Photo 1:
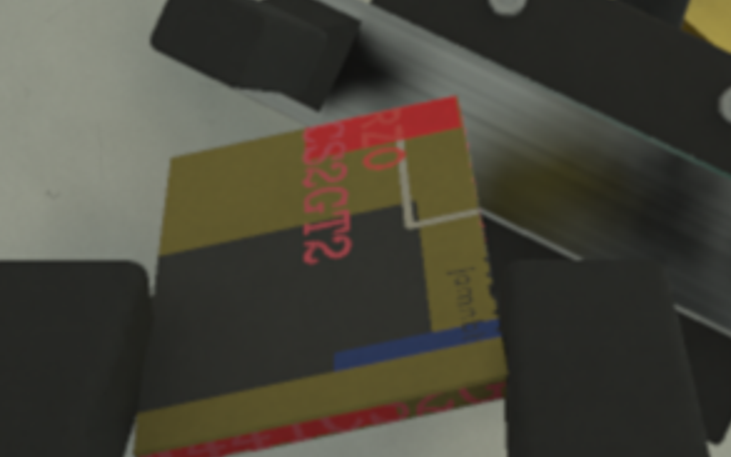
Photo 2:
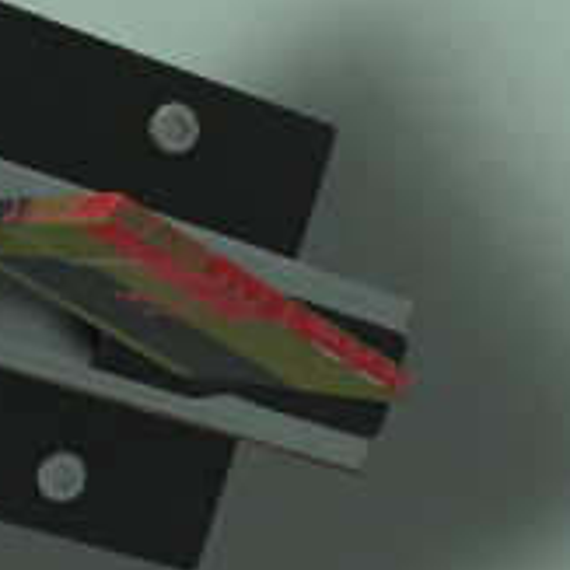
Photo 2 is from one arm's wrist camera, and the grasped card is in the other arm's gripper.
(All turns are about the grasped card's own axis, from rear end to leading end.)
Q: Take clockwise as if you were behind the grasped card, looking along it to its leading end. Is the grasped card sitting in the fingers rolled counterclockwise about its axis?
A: yes
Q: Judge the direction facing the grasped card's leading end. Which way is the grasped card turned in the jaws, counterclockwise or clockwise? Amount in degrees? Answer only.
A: clockwise, 11.0°
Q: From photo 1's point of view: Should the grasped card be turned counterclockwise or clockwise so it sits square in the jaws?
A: clockwise
